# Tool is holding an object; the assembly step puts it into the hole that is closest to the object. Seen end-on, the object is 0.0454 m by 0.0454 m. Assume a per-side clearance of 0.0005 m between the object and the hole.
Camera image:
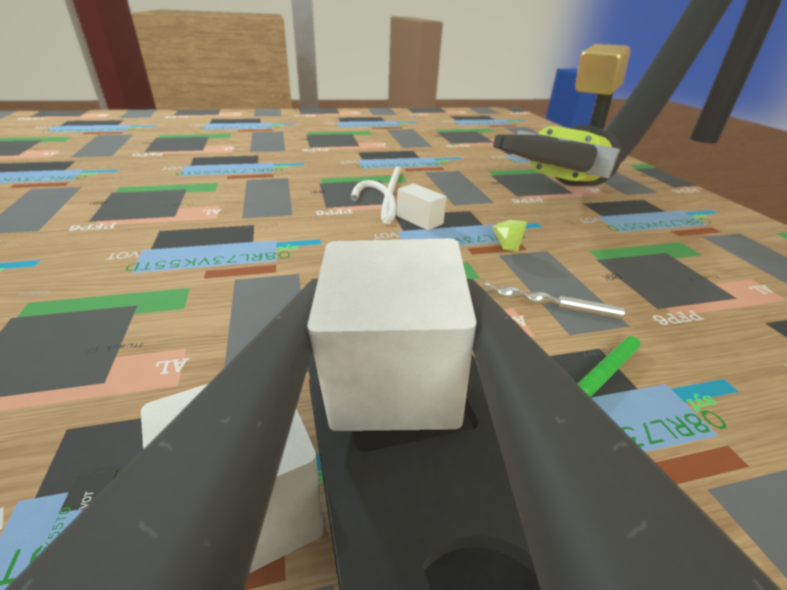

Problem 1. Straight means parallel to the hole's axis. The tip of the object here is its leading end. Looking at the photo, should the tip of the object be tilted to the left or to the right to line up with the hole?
To the left.
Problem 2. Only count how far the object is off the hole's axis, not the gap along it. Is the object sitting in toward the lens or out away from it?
in
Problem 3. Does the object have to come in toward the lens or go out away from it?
out
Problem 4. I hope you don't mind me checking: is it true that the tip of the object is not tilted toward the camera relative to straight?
Yes
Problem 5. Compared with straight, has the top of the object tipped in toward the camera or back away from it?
It has tipped 4 degrees in toward the camera.
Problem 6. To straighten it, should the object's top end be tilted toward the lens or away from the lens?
Away from the lens, 4 degrees.
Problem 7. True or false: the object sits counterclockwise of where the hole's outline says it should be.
False.
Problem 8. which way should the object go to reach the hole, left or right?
right
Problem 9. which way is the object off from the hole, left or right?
left
